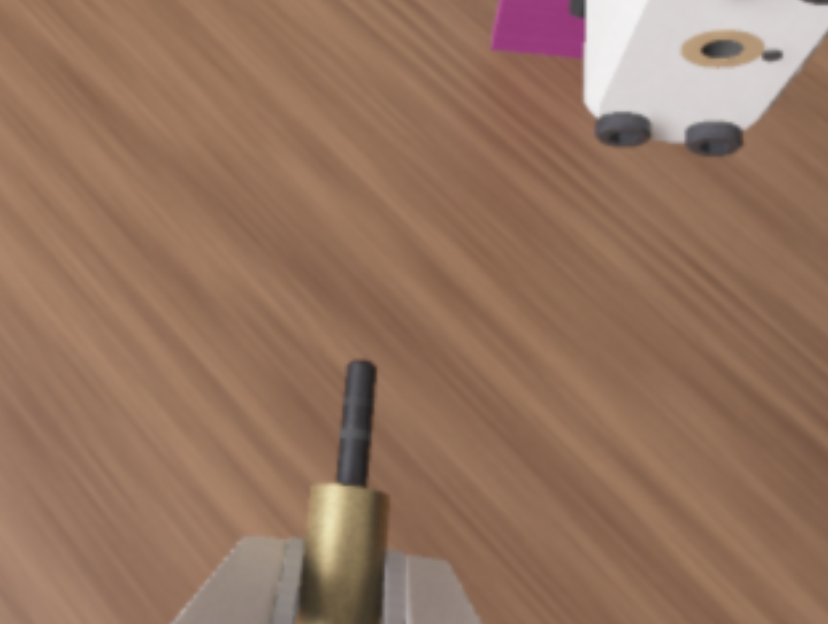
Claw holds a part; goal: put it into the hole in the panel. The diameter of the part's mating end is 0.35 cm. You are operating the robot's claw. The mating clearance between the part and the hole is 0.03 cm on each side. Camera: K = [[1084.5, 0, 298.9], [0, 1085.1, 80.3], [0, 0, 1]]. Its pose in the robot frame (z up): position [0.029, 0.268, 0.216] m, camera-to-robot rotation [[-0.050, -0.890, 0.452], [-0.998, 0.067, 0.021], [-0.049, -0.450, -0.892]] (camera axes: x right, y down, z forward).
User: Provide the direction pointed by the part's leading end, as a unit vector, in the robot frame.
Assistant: [0.99, -0.17, -0.02]

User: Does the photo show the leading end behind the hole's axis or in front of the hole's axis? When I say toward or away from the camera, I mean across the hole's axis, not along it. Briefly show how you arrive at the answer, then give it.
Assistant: Leading end at [362, 362], hole at [722, 49]
Gap along the axis ≈ 30.3 mm
Pushed straight in, it lands at [388, 122]
Its miss has a component of 85.5 px away from the viewer
Scale that way ≈ 3.96 px/mm
Offset = 85.5 / 3.96 = 21.6 mm
Answer: behind

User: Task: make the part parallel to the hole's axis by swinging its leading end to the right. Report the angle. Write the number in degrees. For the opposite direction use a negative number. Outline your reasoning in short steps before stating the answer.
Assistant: Leading end at [362, 362]
20 mm back along its center line: [345, 551]
If it were straight, that would be at [342, 551]
The difference has a component of 3.5 px to the right
At about 9.39 px/mm, that's 3.5 / 9.39 = 0.4 mm
Its rear end leans asin(0.4 / 20) = 1° that way, so its leading end points to the left
Answer: 1

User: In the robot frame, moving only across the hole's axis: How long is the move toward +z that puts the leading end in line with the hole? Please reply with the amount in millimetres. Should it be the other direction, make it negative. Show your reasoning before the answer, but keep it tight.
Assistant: Move to the right ≈ 36.4 mm, along [-0.18, -0.98, 0.13]
Move away from the viewer ≈ -21.6 mm, along [-0.02, -0.12, -0.99]
z: 36.4 × 0.13 + -21.6 × -0.99 = 26.1 mm
Answer: 26.1

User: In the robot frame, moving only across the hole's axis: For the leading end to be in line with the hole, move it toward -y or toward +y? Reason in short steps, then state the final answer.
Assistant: Move to the right ≈ 36.4 mm, along [-0.18, -0.98, 0.13]
Move away from the viewer ≈ -21.6 mm, along [-0.02, -0.12, -0.99]
y: 36.4 × -0.98 + -21.6 × -0.12 = -33.1 mm
Answer: -y

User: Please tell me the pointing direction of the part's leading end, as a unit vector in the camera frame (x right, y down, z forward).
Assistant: [0.12, -0.88, 0.46]
